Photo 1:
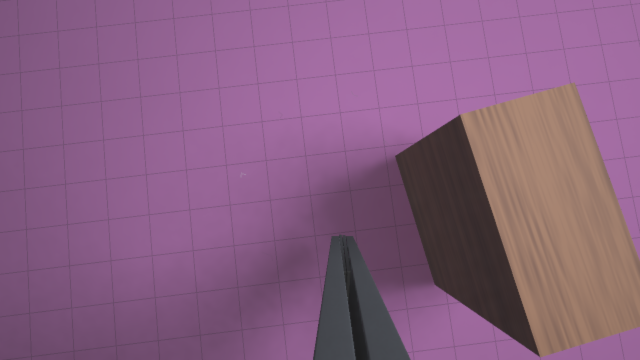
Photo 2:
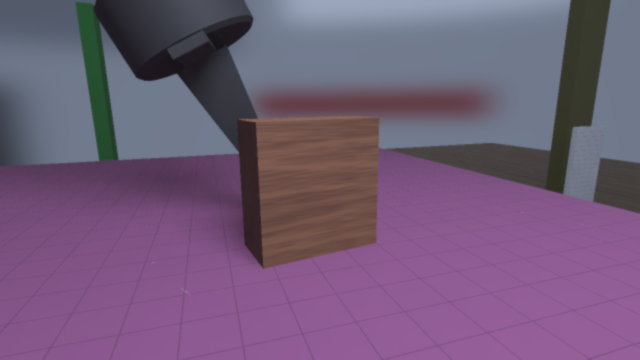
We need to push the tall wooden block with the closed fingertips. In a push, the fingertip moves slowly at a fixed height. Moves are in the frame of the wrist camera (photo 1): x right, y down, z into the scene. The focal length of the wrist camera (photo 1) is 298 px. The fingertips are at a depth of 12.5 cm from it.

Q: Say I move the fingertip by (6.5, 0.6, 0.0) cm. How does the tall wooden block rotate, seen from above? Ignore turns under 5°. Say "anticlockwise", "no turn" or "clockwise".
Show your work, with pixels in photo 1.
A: The push goes from (341, 248) to (496, 261).
In photo 1, it goes mostly right.
The center of mass is at (485, 211). Projected to the push's height, it's at (471, 211).
The push's line passes below the center of mass.
Pushing right, below the center of mass, turns it counterclockwise.
Answer: anticlockwise

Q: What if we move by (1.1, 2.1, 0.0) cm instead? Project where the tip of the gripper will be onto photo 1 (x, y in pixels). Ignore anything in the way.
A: (368, 298)
